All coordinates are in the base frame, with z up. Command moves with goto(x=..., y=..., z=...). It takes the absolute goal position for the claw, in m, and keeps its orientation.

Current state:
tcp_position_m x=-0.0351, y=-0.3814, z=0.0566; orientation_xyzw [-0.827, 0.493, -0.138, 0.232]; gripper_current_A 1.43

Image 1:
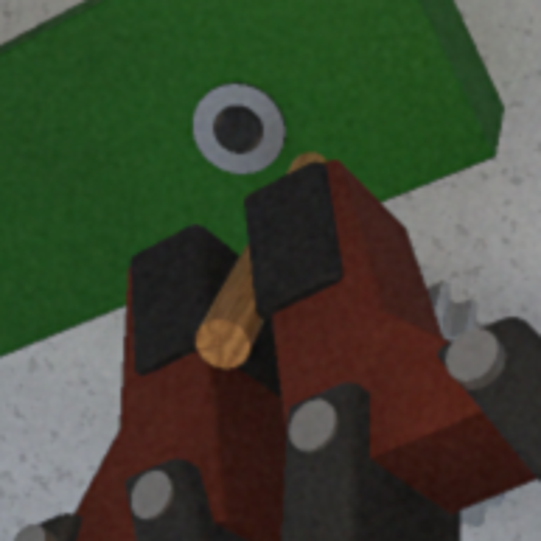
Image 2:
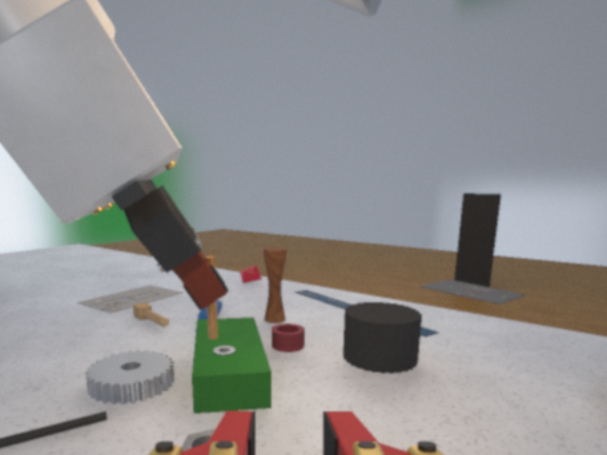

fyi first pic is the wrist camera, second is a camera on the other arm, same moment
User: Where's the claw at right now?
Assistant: x=-0.0351, y=-0.3814, z=0.0566
